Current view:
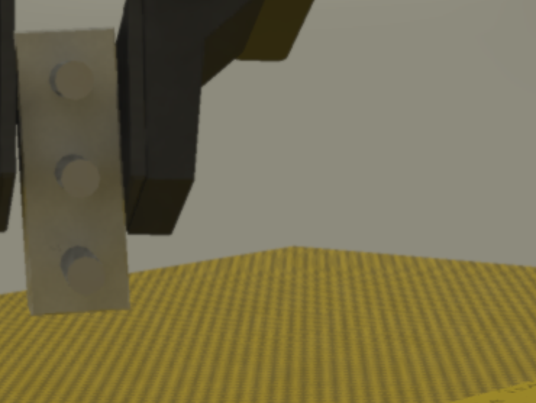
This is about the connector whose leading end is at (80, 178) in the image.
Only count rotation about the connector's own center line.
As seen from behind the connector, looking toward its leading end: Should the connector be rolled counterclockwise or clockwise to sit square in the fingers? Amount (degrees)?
counterclockwise, 4.4°
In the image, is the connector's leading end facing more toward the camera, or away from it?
toward
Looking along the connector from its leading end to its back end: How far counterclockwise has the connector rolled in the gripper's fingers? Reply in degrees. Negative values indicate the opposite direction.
4.4
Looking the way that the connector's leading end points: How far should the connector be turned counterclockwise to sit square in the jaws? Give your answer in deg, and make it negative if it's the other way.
4.4
